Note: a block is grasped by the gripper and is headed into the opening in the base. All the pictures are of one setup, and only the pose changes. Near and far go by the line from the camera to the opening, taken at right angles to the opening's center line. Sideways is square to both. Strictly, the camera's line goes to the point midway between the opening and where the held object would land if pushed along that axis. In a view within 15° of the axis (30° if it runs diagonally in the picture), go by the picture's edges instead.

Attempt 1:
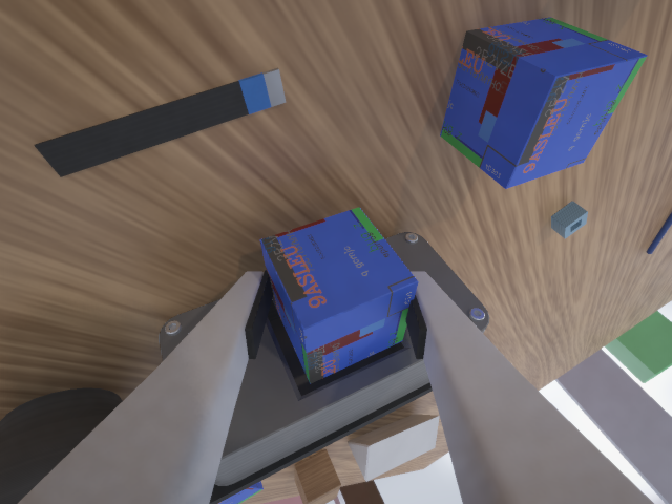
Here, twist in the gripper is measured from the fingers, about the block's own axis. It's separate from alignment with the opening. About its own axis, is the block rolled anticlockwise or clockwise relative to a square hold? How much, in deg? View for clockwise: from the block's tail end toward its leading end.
26° anticlockwise
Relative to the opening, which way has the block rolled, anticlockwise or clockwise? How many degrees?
0°
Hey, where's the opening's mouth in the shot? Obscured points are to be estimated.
[330, 322]
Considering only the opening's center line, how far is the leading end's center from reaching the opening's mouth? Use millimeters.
0.2 mm

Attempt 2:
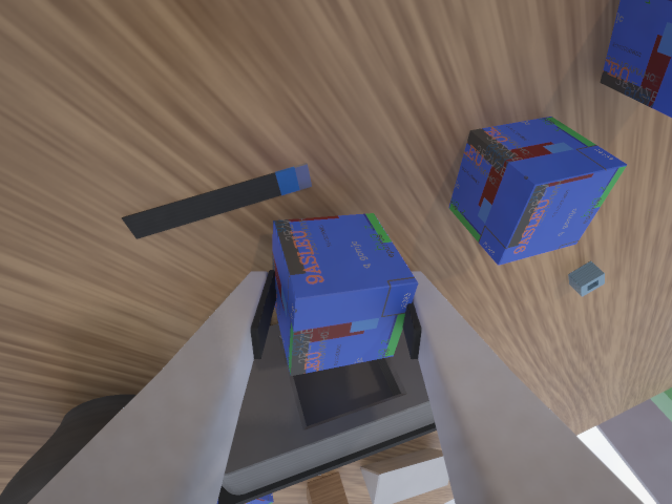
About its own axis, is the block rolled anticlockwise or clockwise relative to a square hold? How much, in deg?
17° anticlockwise
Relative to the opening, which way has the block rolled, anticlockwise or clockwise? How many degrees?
2° clockwise
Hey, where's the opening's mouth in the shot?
[338, 363]
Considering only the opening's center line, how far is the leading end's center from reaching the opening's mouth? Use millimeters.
29.1 mm

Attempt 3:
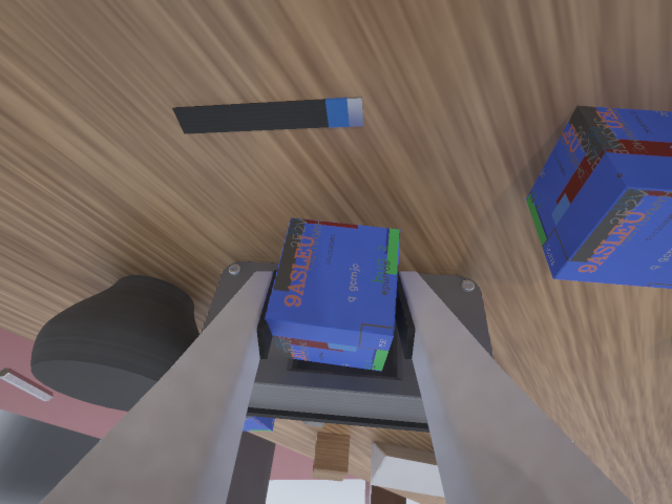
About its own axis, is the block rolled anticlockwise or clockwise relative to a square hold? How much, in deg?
8° clockwise
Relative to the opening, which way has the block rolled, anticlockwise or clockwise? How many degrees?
3° clockwise
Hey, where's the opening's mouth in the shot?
[347, 323]
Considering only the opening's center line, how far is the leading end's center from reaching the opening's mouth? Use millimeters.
10.5 mm

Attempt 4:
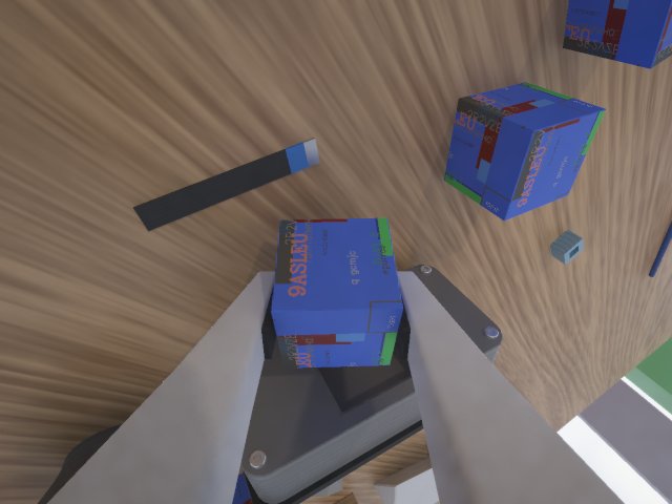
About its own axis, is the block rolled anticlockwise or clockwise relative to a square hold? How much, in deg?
2° anticlockwise
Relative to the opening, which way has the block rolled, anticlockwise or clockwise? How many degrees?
26° clockwise
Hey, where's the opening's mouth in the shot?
[361, 346]
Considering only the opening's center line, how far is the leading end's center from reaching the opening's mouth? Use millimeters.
20.8 mm

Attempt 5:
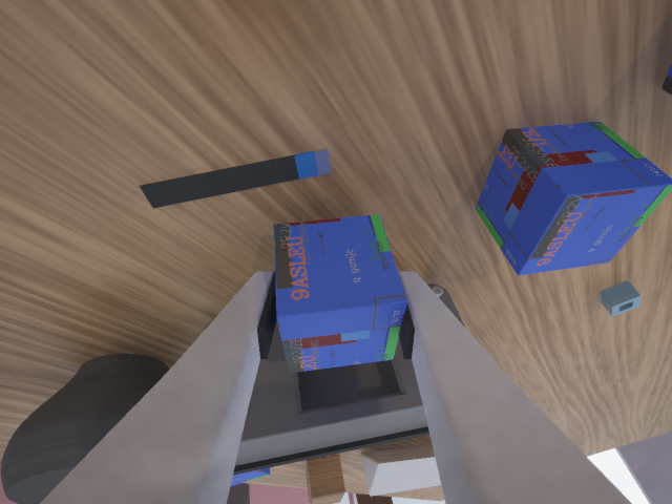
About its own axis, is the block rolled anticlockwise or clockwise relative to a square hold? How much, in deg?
8° anticlockwise
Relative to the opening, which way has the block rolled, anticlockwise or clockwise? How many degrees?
3° clockwise
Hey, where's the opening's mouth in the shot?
[342, 353]
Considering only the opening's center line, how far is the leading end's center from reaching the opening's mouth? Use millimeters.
24.3 mm

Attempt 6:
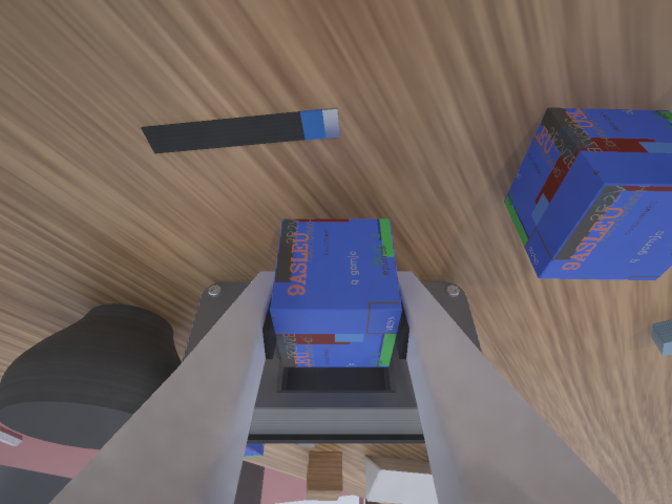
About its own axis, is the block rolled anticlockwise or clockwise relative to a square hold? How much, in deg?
0°
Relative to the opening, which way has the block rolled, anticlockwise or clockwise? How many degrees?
0°
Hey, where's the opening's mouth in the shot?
[335, 338]
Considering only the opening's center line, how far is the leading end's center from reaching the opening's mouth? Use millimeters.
11.8 mm

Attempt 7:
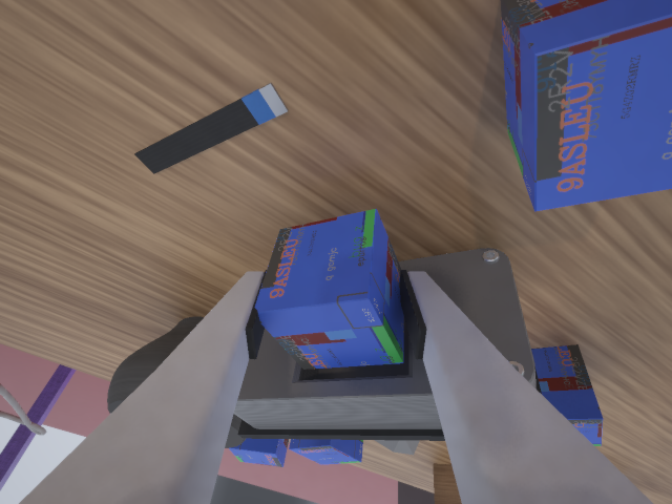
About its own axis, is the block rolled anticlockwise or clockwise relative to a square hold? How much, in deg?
8° clockwise
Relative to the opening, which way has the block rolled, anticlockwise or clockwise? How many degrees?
0°
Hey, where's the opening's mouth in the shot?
[354, 324]
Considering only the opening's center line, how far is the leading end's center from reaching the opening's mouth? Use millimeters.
1.9 mm

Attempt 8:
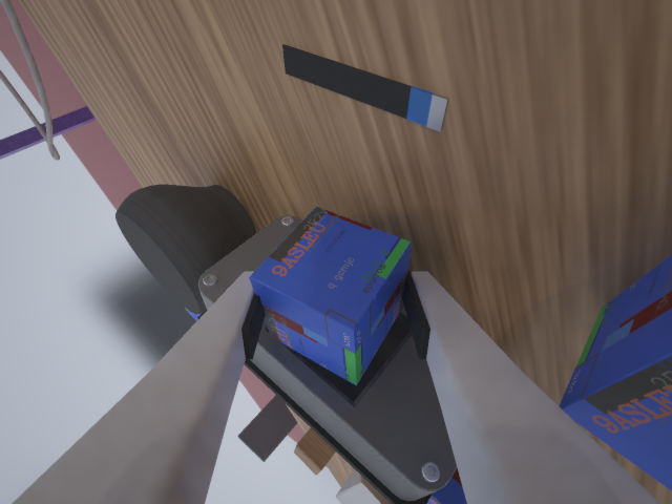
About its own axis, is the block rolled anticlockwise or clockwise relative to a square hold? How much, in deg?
32° clockwise
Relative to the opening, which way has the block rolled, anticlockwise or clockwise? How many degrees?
8° anticlockwise
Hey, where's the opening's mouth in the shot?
[345, 324]
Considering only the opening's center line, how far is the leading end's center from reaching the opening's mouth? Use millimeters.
3.9 mm
